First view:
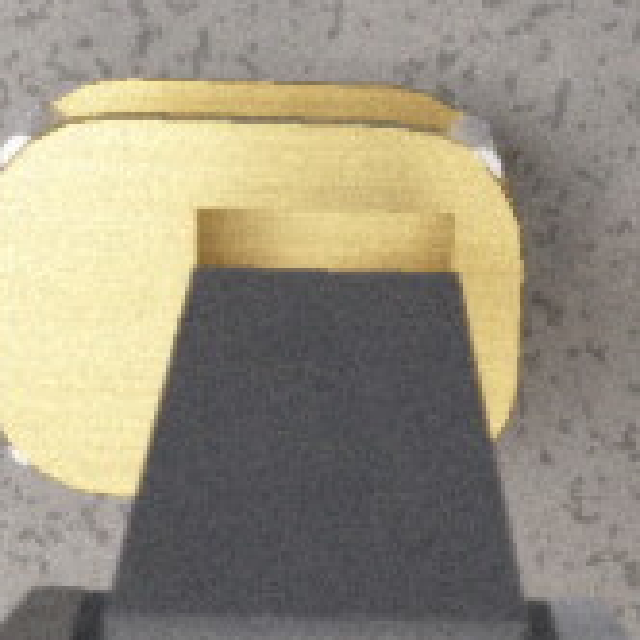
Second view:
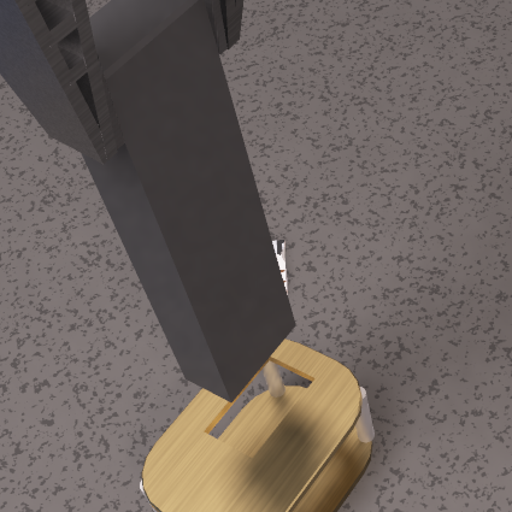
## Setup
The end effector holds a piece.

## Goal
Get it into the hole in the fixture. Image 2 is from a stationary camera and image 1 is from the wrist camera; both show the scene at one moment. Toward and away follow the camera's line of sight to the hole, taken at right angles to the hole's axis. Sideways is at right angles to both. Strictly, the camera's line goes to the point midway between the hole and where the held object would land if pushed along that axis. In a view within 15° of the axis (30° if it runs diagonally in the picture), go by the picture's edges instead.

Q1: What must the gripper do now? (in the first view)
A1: It's lined up and straight, so push it straight in.
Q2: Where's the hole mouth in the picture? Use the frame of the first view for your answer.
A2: (323, 284)
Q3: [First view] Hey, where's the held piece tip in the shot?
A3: (324, 338)
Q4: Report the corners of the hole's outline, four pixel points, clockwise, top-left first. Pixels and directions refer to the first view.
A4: (194, 207), (455, 214), (449, 360), (194, 354)
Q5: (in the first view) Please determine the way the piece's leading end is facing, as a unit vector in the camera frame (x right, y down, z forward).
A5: [-0.02, -0.37, 0.93]
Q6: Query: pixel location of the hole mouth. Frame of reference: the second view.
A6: (260, 404)
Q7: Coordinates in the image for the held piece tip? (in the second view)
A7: (242, 353)
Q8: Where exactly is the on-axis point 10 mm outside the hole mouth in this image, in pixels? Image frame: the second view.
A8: (252, 384)
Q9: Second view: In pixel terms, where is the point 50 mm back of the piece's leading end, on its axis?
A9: (192, 218)
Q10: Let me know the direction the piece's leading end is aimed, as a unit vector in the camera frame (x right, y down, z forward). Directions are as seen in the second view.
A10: [0.10, 0.61, 0.79]
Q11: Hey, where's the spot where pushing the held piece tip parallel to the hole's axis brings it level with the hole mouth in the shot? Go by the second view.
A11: (260, 403)
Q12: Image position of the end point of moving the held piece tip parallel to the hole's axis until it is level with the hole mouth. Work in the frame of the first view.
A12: (325, 284)
